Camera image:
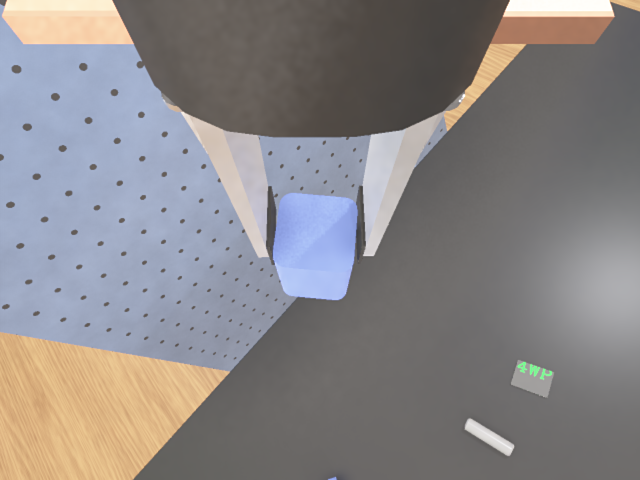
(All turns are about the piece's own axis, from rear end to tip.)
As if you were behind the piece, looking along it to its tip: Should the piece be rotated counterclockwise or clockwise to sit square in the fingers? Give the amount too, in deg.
counterclockwise, 6.3°
